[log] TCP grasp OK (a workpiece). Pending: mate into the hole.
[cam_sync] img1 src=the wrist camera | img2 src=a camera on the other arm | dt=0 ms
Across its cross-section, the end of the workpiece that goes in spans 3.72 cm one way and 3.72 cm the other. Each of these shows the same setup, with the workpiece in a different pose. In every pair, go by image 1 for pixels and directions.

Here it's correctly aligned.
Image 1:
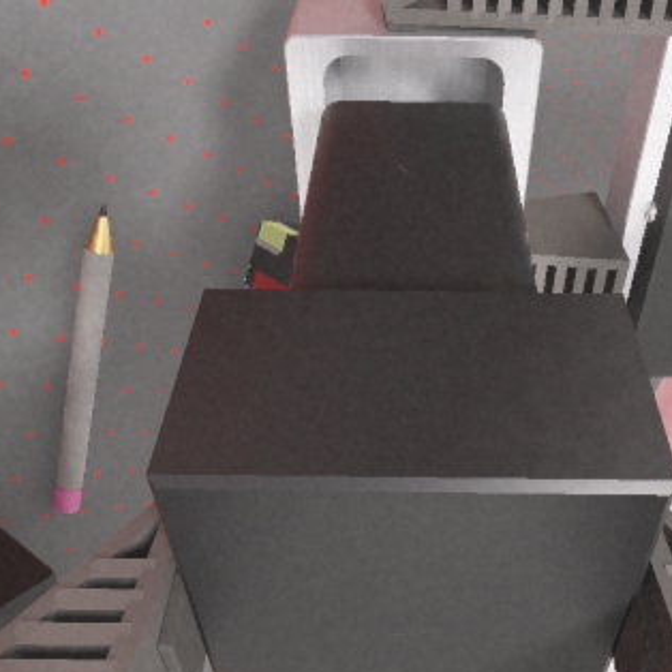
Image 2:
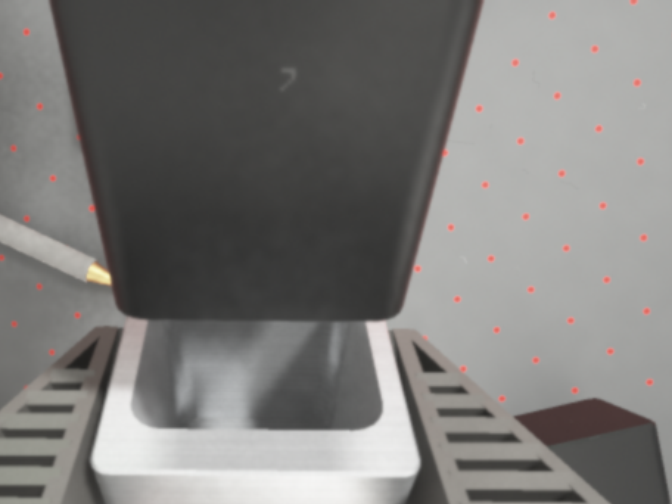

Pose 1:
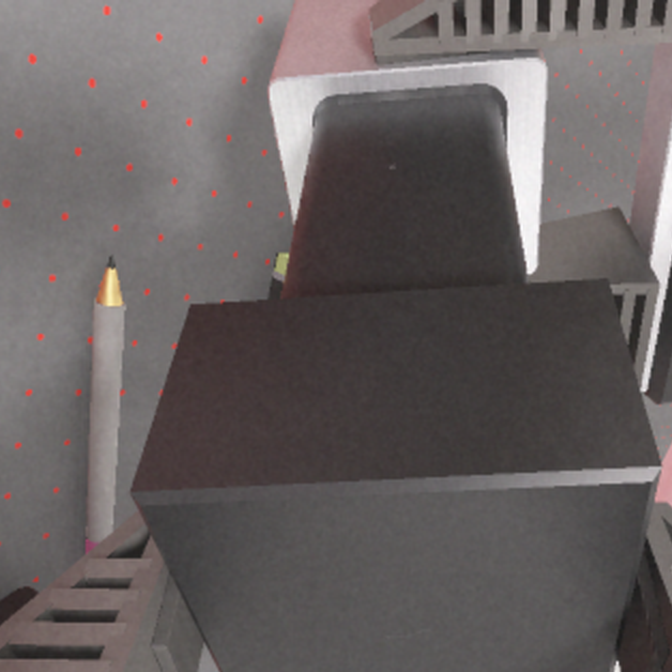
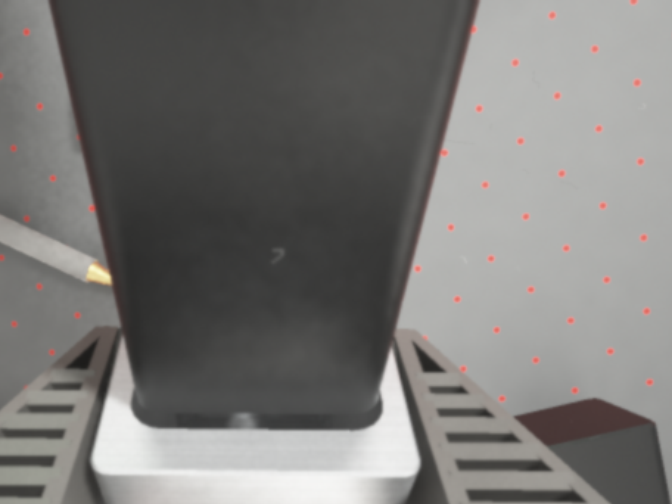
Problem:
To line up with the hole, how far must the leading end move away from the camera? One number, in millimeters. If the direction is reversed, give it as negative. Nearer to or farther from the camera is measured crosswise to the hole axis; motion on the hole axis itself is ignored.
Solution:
0.0

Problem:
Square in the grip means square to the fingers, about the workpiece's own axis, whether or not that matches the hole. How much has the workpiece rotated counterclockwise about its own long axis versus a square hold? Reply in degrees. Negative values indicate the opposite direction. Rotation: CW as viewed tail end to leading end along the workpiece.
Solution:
+5

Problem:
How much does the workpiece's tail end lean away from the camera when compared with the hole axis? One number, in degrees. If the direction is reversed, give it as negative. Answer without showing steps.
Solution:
0
